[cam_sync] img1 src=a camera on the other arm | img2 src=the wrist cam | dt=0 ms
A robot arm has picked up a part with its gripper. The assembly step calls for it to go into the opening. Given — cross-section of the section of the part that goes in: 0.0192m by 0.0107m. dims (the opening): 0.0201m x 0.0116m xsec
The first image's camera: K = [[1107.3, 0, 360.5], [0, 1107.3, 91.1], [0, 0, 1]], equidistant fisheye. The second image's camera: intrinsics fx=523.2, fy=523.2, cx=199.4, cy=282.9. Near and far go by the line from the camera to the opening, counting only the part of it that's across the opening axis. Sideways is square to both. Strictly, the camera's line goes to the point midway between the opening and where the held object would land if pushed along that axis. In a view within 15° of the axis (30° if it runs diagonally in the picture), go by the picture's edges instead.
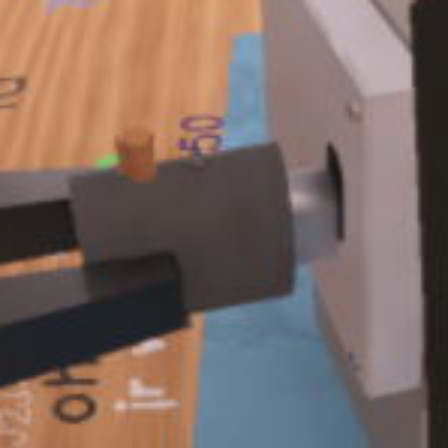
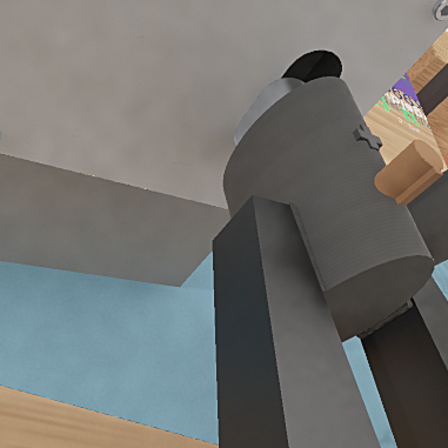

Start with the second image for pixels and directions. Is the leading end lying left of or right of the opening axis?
left
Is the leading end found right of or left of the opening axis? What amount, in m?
left, 0.007 m
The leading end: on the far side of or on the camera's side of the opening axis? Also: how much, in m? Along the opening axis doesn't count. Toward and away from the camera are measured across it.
far side, 0.002 m
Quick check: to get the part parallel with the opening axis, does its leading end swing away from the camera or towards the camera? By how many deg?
0 degrees
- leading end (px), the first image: [330, 212]
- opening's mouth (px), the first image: [335, 192]
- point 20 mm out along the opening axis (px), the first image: [227, 212]
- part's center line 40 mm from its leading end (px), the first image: [119, 250]
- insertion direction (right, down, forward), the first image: [0.95, -0.15, 0.26]
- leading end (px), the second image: [270, 114]
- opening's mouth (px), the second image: [298, 94]
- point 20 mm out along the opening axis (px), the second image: [328, 167]
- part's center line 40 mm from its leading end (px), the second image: [329, 279]
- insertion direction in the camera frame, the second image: [-0.17, -0.84, 0.51]
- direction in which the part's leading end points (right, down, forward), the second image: [-0.17, -0.84, 0.51]
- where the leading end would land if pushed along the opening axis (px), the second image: [269, 114]
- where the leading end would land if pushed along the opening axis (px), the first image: [331, 212]
